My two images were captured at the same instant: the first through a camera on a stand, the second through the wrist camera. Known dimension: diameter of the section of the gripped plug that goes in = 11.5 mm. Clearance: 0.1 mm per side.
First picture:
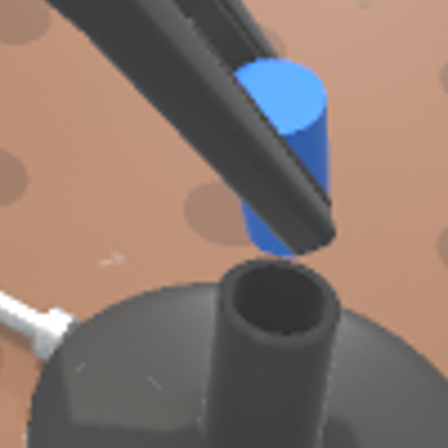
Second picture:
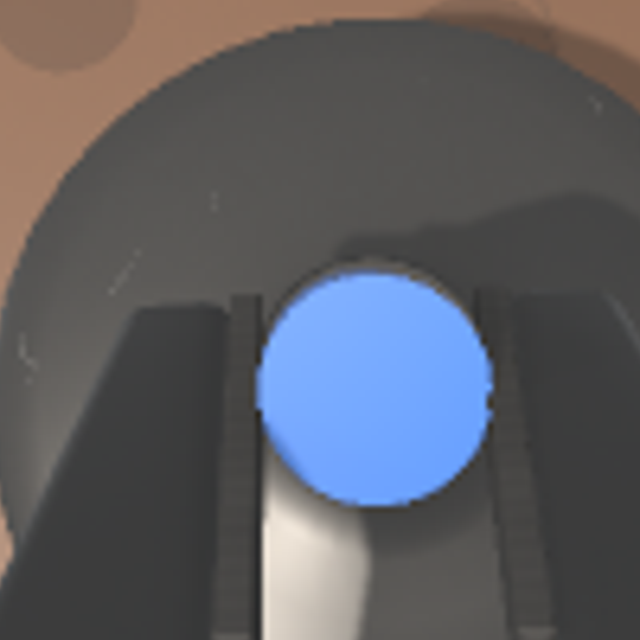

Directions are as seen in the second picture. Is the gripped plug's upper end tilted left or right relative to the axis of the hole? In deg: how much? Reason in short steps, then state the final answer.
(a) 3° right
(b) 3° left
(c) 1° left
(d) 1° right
Tip at [357, 353]
20 mm back along its center line: [371, 384]
If it were straight, that would be at [350, 318]
The difference has a component of 19.6 px right
At about 18.72 px/mm, that's 19.6 / 18.72 = 1.0 mm
Its upper end leans asin(1.0 / 20) = 3° that way, so its tip points left
=> a
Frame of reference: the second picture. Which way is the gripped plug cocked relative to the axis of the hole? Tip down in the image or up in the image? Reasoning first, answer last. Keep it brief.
Tip at [357, 353]
20 mm back along its center line: [371, 384]
If it were straight, that would be at [350, 318]
The difference has a component of 65.2 px down in the image
At about 18.56 px/mm, that's 65.2 / 18.56 = 3.5 mm
Its upper end leans asin(3.5 / 20) = 10° that way, so its tip points up in the image
=> Up
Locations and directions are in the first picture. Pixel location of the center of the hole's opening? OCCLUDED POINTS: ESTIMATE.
[279, 299]
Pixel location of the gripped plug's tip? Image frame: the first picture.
[287, 225]
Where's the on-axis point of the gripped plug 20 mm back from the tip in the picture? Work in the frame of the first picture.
[275, 116]
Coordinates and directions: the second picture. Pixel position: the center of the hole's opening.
[372, 370]
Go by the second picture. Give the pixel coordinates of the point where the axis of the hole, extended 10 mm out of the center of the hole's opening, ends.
[370, 355]
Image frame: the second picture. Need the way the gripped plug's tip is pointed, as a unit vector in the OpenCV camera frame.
[0.09, 0.00, 1.00]
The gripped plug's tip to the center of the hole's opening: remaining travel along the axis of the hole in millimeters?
12.4 mm
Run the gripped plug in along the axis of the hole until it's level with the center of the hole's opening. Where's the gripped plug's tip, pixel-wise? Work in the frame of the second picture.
[361, 371]
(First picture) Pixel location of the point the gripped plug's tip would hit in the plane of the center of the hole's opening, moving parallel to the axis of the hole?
[277, 295]
